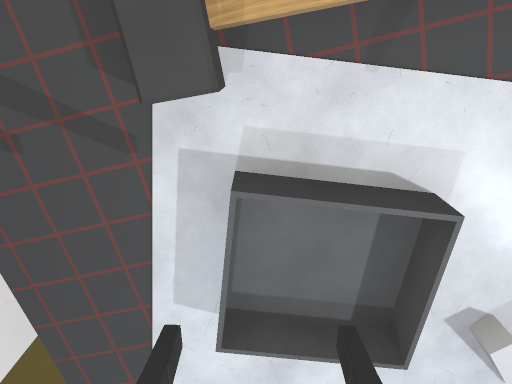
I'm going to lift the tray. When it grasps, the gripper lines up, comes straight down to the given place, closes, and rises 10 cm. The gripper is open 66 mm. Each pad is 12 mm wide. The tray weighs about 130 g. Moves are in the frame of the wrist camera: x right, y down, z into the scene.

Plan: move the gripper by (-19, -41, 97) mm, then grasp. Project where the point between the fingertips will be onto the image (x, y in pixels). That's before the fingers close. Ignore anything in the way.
(231, 219)

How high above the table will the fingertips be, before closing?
19 mm

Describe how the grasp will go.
It's held firmly, and lifts cleanly.

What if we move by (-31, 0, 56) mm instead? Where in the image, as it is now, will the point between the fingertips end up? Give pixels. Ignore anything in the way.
(205, 295)

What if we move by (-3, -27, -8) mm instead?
(250, 277)

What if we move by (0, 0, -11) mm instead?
(259, 347)

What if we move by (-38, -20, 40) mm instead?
(188, 268)

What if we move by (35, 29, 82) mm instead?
(310, 327)

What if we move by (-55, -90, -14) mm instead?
(115, 117)

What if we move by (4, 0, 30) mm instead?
(266, 311)

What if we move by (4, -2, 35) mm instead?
(266, 304)
